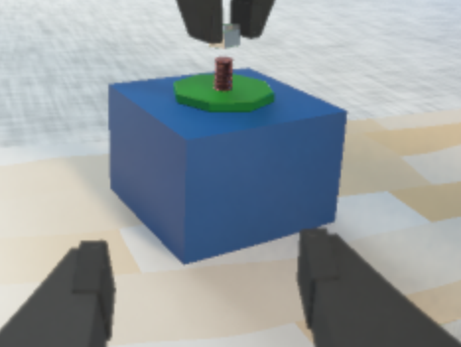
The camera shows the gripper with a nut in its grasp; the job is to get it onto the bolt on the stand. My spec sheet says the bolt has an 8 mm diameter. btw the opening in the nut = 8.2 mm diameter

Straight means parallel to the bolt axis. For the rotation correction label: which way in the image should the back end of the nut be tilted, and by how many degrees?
Right, 5.8°

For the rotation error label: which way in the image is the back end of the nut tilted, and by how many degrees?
Left, 5.8°
